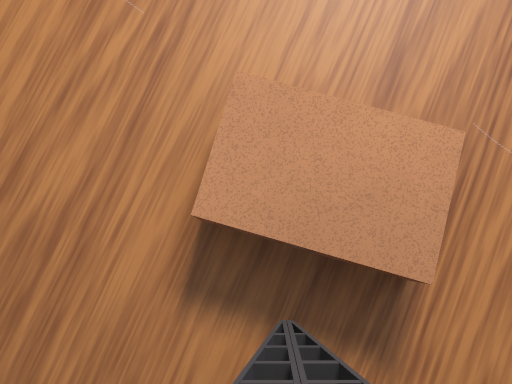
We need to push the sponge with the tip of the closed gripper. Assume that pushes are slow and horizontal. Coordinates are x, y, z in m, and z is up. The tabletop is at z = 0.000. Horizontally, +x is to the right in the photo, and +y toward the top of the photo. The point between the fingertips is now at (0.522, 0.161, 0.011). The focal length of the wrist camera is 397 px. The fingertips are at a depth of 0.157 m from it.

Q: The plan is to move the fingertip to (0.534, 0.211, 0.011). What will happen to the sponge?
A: It slides along with almost no turn.
